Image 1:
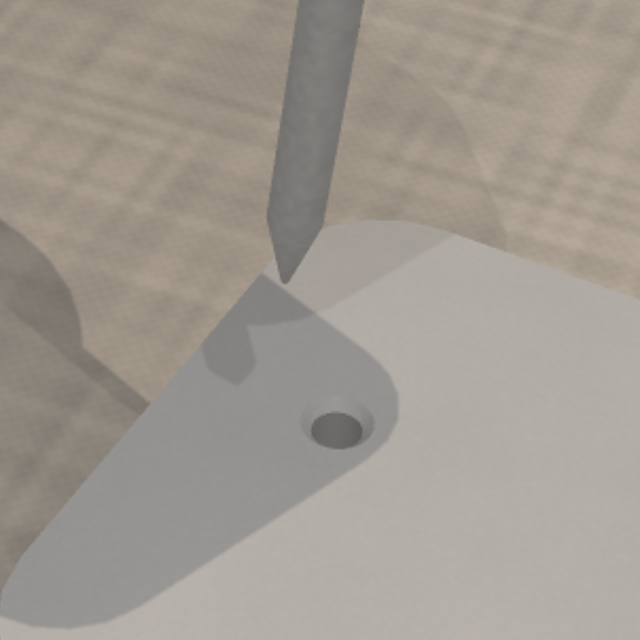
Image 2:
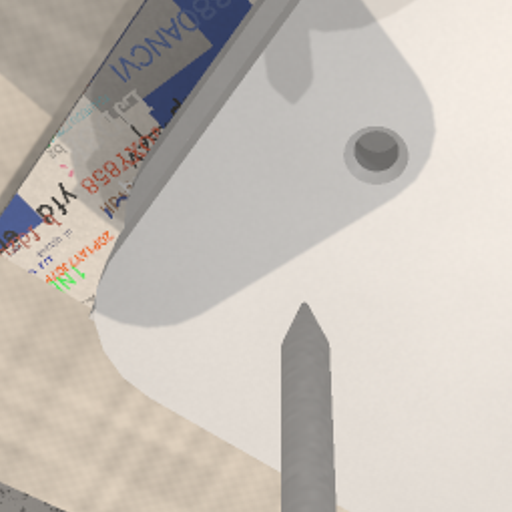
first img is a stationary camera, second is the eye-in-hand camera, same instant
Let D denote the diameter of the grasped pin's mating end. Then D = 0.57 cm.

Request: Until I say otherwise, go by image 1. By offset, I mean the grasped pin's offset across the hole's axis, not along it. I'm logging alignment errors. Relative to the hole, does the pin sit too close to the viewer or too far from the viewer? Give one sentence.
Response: It sits too close to the viewer.
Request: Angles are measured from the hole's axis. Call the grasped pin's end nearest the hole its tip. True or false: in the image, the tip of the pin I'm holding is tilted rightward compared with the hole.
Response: False
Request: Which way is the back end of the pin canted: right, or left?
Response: It's canted right.
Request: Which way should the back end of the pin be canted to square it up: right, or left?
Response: It should be canted left.
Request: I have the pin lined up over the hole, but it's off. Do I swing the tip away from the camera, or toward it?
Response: Toward the camera.
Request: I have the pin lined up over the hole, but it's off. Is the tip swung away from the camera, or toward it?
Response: Away from the camera.
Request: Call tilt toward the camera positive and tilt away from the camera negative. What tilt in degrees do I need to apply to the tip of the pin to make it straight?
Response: +4°
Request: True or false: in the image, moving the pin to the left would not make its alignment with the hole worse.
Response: False
